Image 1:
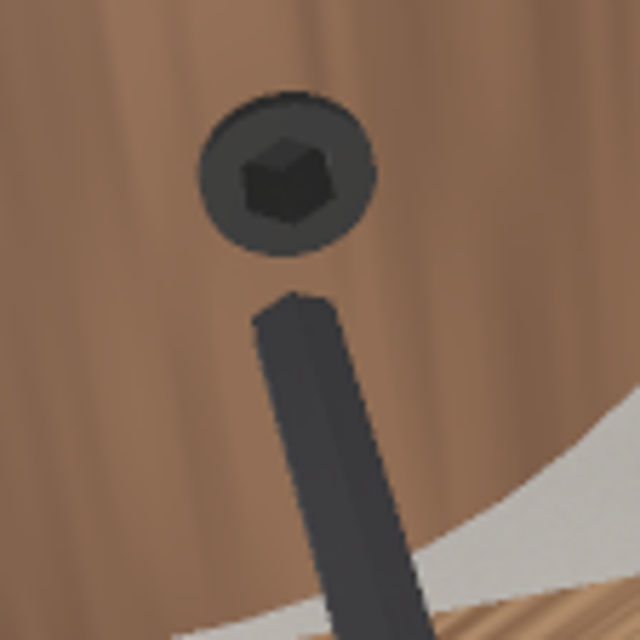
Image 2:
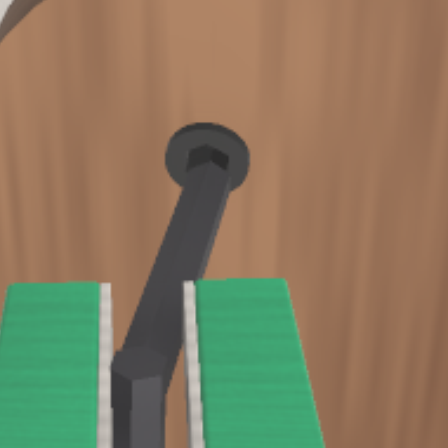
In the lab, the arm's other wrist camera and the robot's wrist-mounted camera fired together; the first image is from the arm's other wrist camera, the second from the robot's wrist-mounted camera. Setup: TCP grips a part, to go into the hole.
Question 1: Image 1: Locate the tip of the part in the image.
[293, 320]
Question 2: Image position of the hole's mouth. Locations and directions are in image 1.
[289, 181]
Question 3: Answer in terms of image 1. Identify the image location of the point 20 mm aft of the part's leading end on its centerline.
[363, 566]
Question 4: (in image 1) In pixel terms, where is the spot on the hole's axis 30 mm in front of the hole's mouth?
[362, 458]
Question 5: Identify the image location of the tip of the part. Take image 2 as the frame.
[210, 180]
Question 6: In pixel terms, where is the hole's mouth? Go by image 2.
[206, 163]
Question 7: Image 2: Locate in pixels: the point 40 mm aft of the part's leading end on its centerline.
[147, 361]
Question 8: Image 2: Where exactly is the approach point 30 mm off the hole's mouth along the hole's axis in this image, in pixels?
[175, 324]
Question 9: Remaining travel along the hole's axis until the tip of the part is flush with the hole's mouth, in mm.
9.0 mm
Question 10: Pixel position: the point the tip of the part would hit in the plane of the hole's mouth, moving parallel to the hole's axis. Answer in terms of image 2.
[218, 137]
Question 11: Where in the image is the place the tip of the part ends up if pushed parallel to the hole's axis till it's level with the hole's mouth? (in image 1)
[274, 244]
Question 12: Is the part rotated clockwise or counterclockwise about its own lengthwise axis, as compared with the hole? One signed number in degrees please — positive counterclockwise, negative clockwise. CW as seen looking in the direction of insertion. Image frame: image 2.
0
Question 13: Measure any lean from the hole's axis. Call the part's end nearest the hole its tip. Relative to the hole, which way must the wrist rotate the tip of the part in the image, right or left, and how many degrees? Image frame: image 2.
Left, 4 degrees
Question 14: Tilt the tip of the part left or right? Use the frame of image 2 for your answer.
Left
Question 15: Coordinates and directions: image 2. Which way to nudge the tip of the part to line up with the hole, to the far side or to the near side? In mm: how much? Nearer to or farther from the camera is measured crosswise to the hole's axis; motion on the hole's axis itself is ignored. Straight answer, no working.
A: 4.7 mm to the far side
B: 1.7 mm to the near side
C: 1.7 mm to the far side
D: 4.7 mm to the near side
A
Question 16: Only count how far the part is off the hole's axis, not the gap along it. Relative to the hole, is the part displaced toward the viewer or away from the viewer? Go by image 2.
Toward the viewer
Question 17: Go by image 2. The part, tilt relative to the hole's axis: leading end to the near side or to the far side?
far side
